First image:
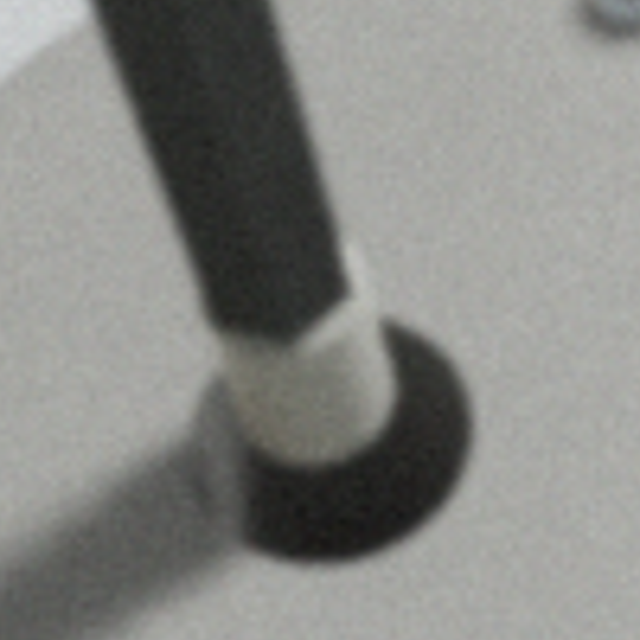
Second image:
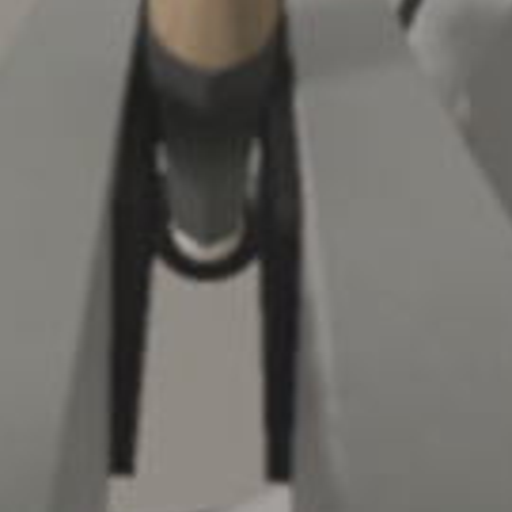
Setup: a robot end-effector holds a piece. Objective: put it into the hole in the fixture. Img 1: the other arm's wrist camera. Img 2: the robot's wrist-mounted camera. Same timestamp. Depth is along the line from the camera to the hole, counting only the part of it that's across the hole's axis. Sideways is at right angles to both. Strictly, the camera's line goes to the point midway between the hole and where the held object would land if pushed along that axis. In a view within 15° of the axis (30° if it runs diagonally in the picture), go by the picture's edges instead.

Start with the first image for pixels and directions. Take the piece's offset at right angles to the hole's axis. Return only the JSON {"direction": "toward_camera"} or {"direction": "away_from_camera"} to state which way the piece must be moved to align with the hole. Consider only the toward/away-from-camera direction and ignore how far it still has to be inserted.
{"direction": "toward_camera"}
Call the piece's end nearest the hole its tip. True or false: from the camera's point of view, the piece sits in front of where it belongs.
False
